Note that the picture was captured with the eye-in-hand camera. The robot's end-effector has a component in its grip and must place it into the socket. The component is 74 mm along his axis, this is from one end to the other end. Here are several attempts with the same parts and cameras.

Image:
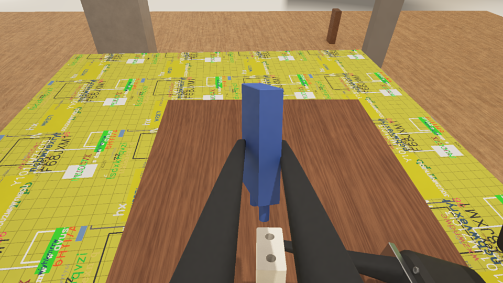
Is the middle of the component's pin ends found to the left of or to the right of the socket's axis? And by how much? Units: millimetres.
8 mm left
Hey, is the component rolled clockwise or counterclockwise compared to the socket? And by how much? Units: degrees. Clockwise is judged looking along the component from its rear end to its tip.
17.6° counterclockwise
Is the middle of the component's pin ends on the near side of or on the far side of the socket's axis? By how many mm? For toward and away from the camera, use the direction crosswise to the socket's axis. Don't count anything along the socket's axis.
1 mm to the near side
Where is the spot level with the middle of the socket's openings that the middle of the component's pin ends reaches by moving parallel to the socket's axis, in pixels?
(258, 246)

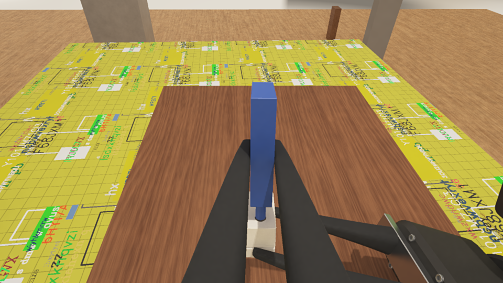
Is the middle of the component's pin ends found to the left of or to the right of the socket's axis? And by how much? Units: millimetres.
0 mm
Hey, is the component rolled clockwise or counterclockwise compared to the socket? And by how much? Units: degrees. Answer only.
0.0°
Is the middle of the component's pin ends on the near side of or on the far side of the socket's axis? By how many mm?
0 mm
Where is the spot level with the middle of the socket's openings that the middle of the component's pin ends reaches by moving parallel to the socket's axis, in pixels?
(260, 208)

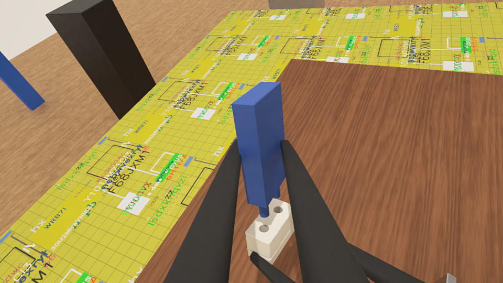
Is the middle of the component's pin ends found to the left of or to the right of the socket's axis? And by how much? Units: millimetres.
0 mm
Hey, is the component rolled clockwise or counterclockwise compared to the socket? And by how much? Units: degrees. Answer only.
7.5° counterclockwise
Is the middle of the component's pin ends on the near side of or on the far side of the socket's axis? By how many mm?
0 mm
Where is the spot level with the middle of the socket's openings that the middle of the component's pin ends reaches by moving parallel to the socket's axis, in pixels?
(271, 218)

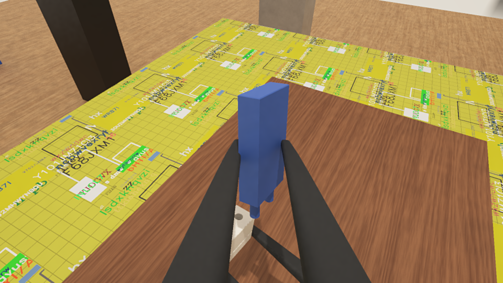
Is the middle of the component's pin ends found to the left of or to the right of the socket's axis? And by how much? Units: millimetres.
18 mm right
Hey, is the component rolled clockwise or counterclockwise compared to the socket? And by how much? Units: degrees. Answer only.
1.9° counterclockwise
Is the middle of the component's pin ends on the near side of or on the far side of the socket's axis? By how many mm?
6 mm to the near side
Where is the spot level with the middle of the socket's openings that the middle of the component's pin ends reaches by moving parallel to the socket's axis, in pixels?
(256, 235)

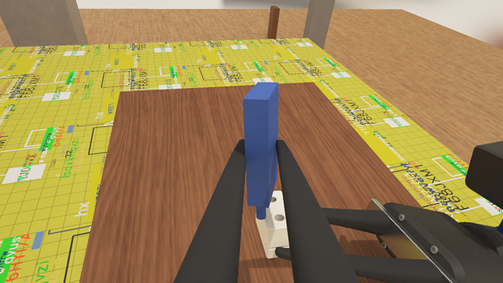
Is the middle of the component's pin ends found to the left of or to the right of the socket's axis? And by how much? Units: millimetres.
7 mm left
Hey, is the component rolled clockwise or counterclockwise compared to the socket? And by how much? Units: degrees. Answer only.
23.6° clockwise
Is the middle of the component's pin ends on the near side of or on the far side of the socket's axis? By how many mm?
1 mm to the near side
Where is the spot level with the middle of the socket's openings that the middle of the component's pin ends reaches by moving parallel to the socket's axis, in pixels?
(264, 208)

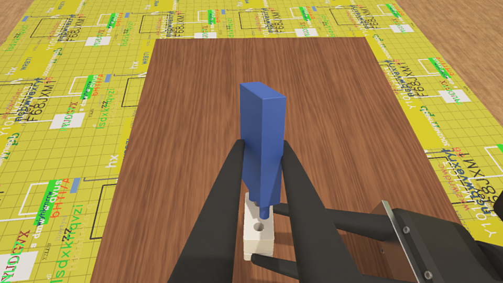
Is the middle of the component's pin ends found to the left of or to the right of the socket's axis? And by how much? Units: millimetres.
0 mm
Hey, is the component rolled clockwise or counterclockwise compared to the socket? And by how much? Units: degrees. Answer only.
21.4° counterclockwise
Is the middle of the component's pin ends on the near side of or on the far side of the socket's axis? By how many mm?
2 mm to the far side
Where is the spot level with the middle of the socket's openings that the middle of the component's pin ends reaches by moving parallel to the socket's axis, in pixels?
(258, 211)

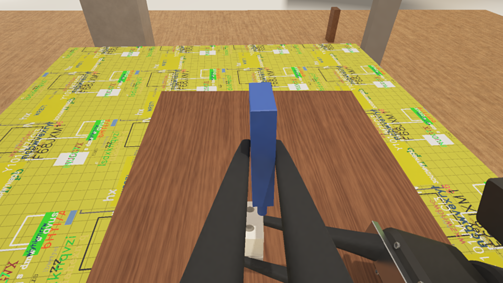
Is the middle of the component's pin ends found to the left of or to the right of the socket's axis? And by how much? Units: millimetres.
7 mm right
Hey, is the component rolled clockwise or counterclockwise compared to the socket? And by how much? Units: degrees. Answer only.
2.8° counterclockwise
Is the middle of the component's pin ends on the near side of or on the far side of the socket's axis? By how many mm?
3 mm to the far side
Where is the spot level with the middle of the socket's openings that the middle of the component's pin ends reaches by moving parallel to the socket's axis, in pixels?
(260, 215)

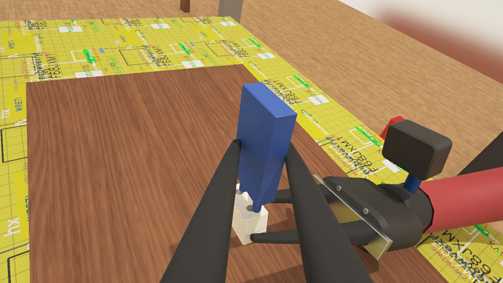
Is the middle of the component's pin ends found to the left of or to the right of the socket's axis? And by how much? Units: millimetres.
3 mm right
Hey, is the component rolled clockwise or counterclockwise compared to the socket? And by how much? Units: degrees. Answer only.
1.9° counterclockwise
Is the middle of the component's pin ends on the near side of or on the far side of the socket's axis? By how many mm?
9 mm to the near side
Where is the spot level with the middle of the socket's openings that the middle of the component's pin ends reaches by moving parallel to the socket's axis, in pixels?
(248, 208)
